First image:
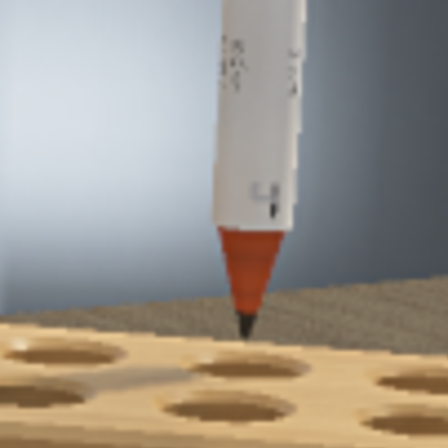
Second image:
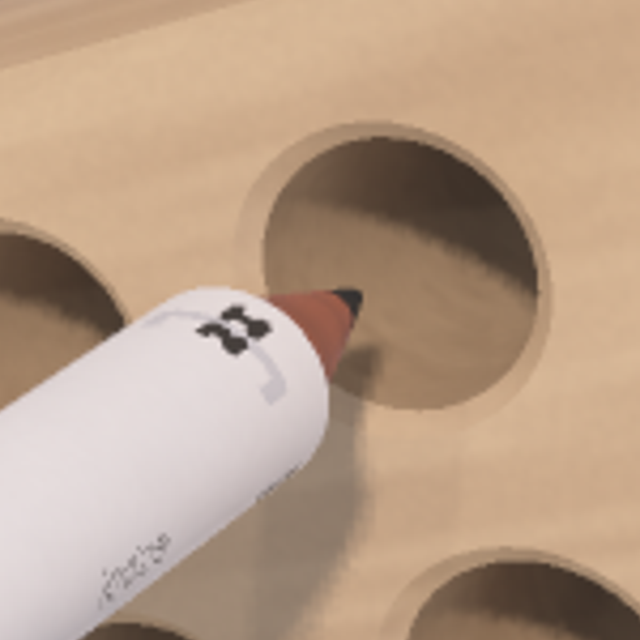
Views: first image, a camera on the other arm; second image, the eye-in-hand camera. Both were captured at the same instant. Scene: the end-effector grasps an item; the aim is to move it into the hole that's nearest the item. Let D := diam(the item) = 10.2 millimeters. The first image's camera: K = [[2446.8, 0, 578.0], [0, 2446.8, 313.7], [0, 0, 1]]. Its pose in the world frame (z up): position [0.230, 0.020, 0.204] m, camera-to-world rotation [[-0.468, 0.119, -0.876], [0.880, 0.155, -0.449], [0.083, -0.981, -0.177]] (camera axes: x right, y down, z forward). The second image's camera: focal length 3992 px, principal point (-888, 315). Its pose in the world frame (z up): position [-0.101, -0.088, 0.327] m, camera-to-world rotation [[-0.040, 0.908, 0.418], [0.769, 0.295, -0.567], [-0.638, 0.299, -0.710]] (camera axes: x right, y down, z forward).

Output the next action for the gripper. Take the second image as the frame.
It's lined up and straight, so slide it straight in.
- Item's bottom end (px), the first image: (245, 337)
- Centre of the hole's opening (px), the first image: (245, 365)
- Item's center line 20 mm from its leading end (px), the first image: (254, 180)
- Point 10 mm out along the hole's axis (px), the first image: (249, 287)
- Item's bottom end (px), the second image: (353, 297)
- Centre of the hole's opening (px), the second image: (388, 281)
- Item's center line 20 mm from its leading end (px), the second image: (176, 424)
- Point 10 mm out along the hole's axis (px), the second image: (304, 340)
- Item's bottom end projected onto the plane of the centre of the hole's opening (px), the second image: (382, 277)
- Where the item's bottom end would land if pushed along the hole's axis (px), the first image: (243, 364)
